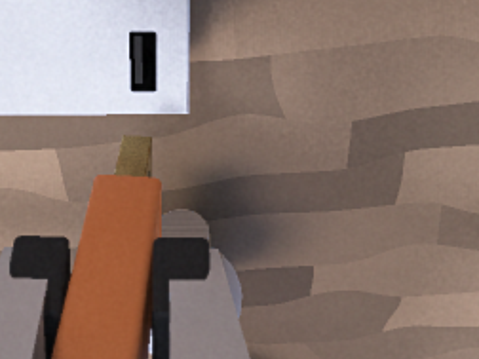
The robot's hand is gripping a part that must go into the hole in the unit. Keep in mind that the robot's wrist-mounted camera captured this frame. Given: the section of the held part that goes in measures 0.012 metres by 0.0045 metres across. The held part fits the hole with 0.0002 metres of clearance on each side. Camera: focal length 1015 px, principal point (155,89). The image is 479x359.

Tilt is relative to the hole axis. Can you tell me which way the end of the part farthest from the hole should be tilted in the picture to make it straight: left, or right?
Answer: Right

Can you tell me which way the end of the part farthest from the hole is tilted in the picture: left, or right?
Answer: Left

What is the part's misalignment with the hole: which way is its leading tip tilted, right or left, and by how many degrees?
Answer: Right, 5 degrees

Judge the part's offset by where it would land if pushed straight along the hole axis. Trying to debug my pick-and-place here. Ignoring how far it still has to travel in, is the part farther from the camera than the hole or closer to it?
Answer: Farther
